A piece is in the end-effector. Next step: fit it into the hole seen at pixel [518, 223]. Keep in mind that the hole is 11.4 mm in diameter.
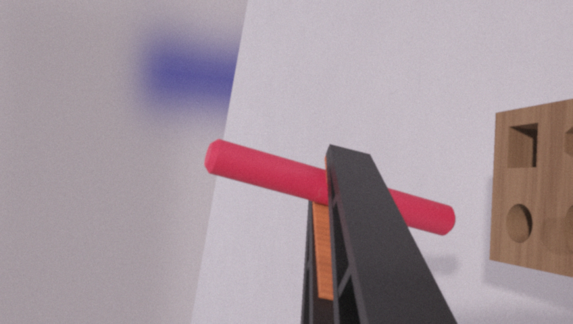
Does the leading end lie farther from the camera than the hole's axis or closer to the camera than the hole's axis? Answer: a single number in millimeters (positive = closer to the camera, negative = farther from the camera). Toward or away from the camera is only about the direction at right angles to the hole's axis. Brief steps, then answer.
Leading end at (449, 221), hole at (518, 223)
Gap along the axis ≈ 18.3 mm
Pushed straight in, it lands at (502, 224)
Its miss has a component of 16.8 px farther from the camera
Scale that way ≈ 2.23 px/mm
Offset = 16.8 / 2.23 = 7.5 mm
Answer: -7.5
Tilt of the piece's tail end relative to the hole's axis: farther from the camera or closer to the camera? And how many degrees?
closer, 3°
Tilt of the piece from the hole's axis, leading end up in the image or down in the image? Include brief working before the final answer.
Leading end at (449, 221)
50 mm back along its center line: (294, 178)
If it were straight, that would be at (286, 213)
The difference has a component of 34.9 px up in the image
At about 3.72 px/mm, that's 34.9 / 3.72 = 9.4 mm
Its tail end leans asin(9.4 / 50) = 11° that way, so its leading end points down in the image
Answer: down
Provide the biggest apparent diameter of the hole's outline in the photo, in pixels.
39 px
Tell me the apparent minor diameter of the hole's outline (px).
26 px
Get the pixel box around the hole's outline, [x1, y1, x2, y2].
[506, 203, 532, 243]
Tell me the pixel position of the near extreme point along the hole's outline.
(532, 223)
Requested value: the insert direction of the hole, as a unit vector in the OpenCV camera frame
[0.96, 0.07, 0.28]
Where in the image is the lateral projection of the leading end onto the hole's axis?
(464, 220)
